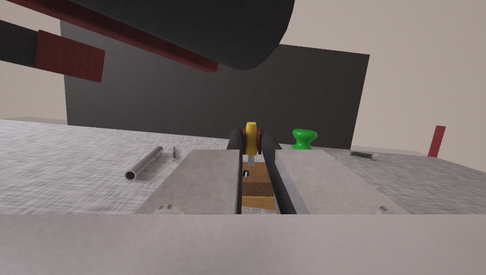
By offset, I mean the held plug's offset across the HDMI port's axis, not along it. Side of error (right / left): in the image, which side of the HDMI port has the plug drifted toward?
Right
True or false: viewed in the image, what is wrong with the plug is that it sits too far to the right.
True
